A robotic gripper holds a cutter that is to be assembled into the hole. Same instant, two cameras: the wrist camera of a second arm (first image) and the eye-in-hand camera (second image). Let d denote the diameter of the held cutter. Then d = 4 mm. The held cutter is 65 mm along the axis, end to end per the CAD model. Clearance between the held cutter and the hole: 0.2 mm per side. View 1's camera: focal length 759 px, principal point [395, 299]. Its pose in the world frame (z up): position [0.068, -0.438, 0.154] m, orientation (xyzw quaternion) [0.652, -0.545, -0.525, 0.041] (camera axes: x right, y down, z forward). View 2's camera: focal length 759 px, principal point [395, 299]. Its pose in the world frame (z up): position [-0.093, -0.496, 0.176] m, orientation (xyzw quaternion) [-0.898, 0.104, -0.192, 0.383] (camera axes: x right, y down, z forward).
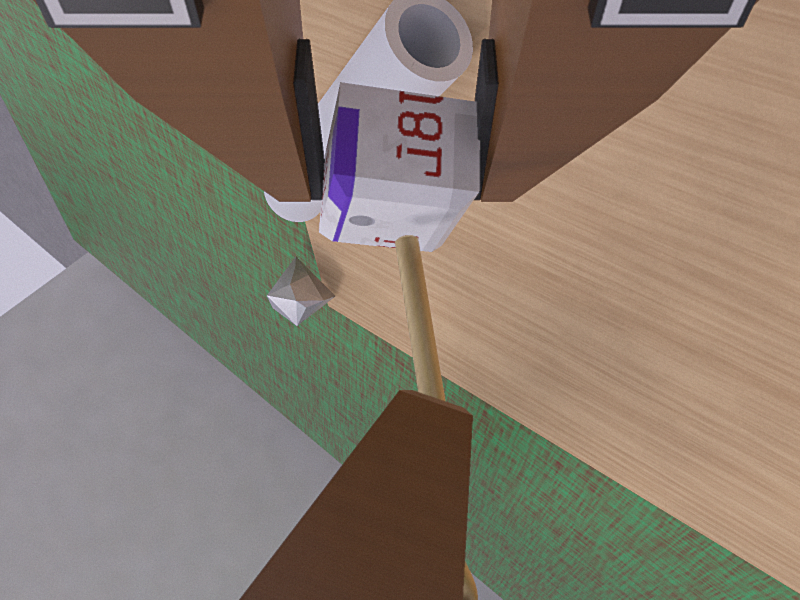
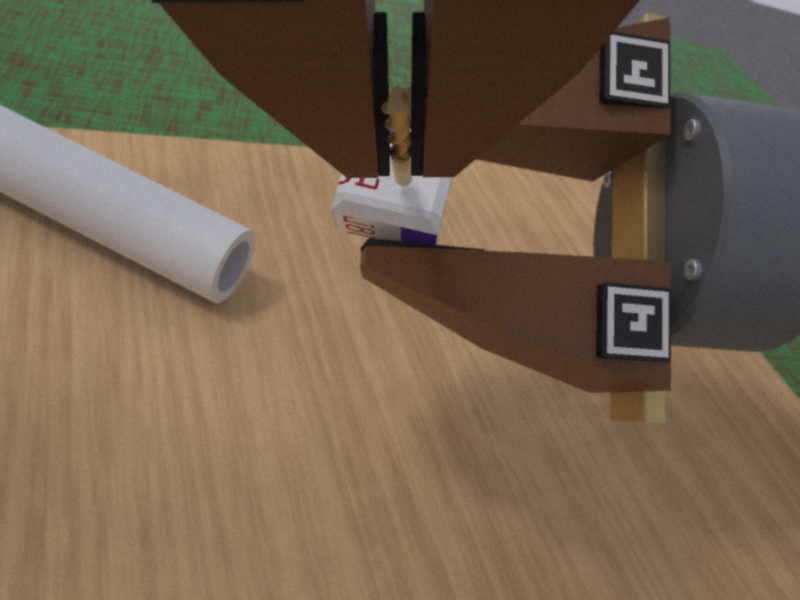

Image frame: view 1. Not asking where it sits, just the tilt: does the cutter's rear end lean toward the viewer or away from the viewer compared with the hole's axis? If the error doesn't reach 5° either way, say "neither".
neither
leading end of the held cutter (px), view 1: [406, 238]
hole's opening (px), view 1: [361, 220]
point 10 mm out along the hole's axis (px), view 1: [358, 276]
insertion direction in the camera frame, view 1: [0.04, -0.96, 0.29]
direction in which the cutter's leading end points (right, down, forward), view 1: [-0.15, -0.95, 0.28]
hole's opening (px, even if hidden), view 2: [405, 150]
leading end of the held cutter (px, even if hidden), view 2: [403, 177]
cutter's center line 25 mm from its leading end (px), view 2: [401, 156]
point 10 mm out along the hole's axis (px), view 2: [406, 132]
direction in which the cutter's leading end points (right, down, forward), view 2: [0.03, 0.00, 1.00]
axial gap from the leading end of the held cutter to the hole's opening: 3 mm
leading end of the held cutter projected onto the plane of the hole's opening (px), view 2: [403, 181]
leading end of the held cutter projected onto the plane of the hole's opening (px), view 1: [406, 223]
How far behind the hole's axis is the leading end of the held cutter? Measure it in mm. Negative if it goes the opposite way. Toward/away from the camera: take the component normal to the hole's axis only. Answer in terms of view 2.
-8
